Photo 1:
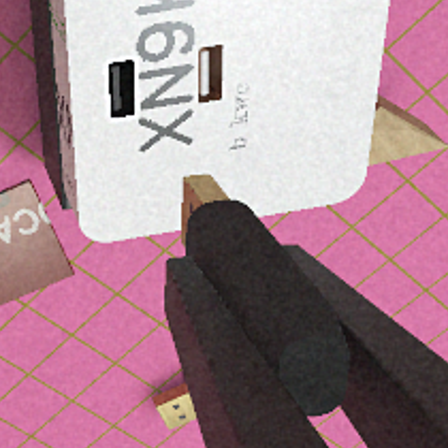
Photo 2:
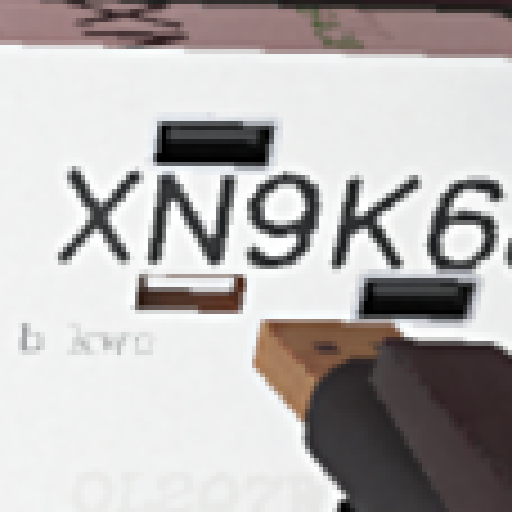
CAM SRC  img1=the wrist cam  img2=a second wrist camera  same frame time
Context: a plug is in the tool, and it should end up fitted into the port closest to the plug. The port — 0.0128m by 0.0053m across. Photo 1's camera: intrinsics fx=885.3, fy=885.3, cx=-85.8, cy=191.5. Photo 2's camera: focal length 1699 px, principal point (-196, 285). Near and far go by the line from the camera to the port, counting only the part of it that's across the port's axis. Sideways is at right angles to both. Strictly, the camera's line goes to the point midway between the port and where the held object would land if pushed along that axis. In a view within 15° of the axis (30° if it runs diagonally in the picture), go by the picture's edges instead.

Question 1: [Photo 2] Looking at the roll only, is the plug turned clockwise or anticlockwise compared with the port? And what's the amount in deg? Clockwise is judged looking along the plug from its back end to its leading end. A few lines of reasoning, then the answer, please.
Across its leading end, its midline runs from (315, 366) to (326, 318)
Matched to the port, that would run from (316, 366) to (324, 318)
So it's rolled about 3° clockwise
Final answer: clockwise, 3°
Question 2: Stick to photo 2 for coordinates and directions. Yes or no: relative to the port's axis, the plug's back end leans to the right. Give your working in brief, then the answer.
Leading end at (320, 342)
10 mm back along its center line: (374, 397)
If it were straight, that would be at (355, 404)
The difference has a component of 19.5 px to the right
At about 12.98 px/mm, that's 19.5 / 12.98 = 1.5 mm
Its back end leans asin(1.5 / 10) = 9° that way, so its leading end points to the left
Final answer: yes
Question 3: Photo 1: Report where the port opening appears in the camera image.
(121, 89)
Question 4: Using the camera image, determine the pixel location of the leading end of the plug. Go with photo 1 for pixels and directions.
(195, 208)
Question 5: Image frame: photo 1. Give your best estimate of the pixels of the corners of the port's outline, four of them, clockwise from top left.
(107, 63), (133, 58), (135, 115), (110, 119)
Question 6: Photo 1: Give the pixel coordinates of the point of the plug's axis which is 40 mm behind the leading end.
(290, 345)
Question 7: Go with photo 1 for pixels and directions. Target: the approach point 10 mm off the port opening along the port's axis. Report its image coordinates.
(136, 110)
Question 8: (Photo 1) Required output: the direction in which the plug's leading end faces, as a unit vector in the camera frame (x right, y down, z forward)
[0.00, -0.40, 0.92]
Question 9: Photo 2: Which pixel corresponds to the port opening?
(213, 144)
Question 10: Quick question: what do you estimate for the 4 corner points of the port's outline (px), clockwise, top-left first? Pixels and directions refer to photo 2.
(158, 119), (276, 123), (268, 168), (152, 164)
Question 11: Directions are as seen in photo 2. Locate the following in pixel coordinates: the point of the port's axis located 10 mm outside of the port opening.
(235, 181)
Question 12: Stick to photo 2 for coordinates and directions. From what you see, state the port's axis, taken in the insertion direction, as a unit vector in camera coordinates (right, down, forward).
[-0.01, -0.46, 0.89]
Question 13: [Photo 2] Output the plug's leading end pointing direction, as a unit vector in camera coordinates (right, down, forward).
[-0.15, -0.41, 0.90]
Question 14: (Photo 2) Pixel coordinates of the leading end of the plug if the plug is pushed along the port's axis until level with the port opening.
(205, 140)
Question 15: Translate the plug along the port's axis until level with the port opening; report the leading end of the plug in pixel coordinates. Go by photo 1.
(120, 94)
